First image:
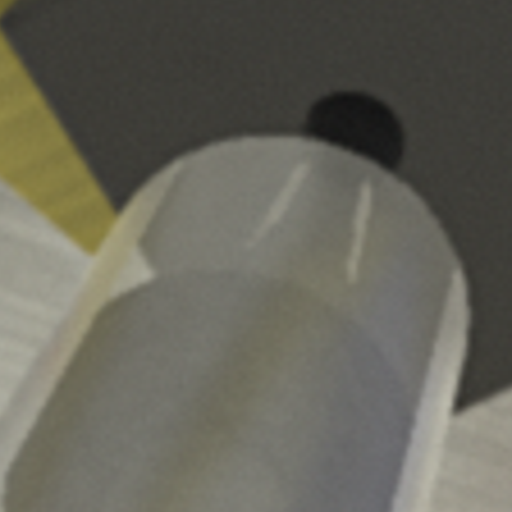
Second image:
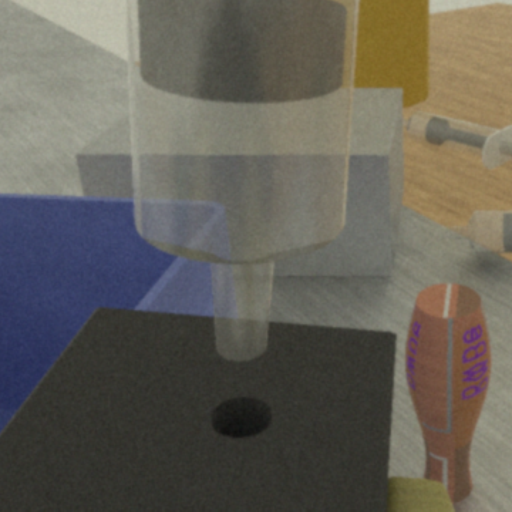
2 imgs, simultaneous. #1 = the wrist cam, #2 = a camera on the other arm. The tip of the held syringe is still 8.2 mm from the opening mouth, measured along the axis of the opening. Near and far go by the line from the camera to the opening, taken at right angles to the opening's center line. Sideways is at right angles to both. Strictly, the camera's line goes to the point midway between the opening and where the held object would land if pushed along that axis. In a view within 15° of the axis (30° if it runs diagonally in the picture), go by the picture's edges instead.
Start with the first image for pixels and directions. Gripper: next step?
It's lined up and straight, so push it straight in.
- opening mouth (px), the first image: (351, 140)
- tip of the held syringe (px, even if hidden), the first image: (328, 196)
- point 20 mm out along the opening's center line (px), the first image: (289, 295)
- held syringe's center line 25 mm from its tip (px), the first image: (235, 425)
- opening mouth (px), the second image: (241, 416)
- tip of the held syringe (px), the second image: (241, 346)
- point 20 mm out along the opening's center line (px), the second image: (244, 234)
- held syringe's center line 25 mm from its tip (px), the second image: (244, 91)
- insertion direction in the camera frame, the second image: [-0.09, 0.93, 0.35]
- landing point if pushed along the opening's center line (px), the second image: (240, 417)
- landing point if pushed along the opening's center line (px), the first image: (352, 138)
